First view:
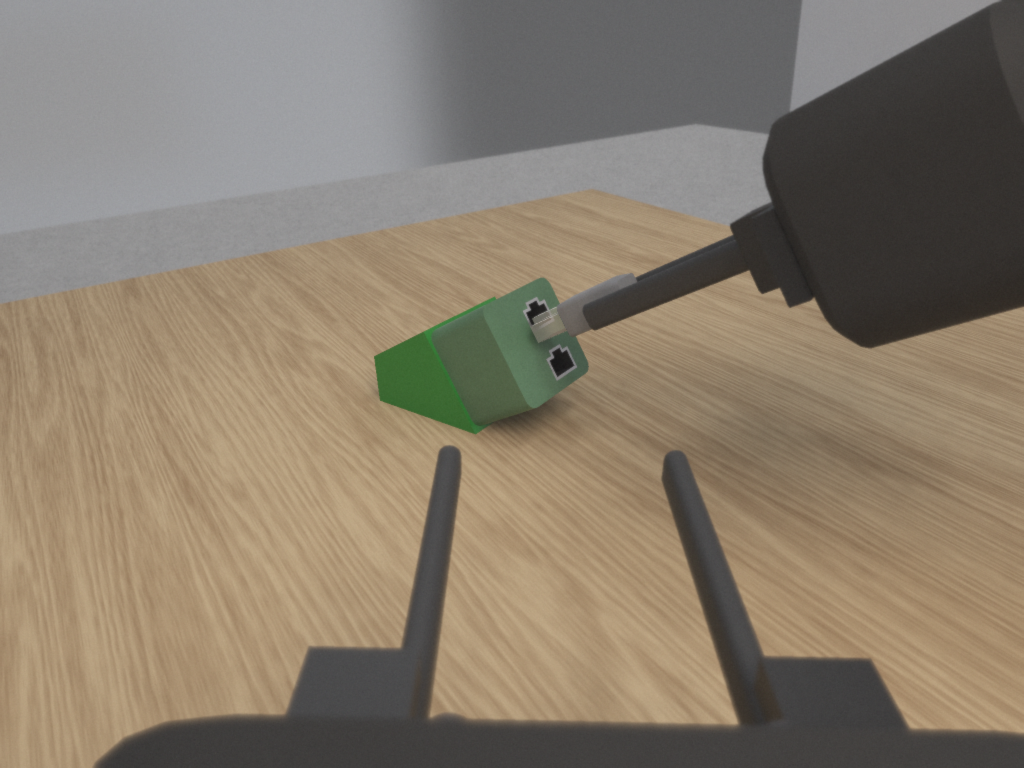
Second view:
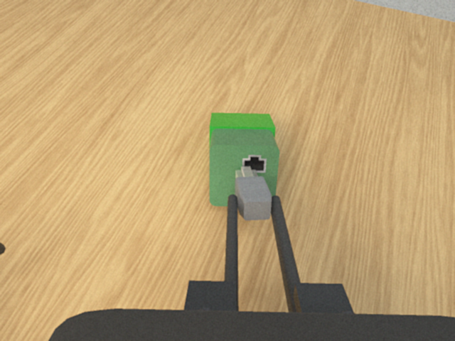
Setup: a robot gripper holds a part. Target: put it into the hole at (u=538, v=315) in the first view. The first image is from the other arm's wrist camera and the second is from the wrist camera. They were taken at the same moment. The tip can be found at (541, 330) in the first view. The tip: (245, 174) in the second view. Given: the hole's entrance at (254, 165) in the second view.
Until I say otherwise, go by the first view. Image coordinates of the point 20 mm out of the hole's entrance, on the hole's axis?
(577, 298)
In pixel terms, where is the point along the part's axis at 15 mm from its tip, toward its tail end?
(572, 316)
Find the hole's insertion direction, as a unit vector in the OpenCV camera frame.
[-0.67, 0.25, 0.70]
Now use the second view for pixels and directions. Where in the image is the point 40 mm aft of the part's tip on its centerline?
(257, 210)
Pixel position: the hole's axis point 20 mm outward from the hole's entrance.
(257, 180)
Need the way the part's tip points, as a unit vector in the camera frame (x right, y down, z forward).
[-0.11, -0.41, 0.91]
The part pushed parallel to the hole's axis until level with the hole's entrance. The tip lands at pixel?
(245, 172)
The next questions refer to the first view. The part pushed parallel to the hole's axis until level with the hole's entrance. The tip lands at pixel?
(536, 332)
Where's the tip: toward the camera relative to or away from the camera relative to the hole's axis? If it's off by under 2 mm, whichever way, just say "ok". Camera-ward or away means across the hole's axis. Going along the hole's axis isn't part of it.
Toward
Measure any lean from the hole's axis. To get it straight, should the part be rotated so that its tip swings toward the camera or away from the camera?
Away from the camera
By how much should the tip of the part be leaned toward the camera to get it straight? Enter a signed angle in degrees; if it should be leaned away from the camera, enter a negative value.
-5°
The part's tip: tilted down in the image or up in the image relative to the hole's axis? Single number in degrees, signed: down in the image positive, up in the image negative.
1
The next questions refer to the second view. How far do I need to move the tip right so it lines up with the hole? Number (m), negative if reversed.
0.006
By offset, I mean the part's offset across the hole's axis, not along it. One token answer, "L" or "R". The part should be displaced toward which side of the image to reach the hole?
R
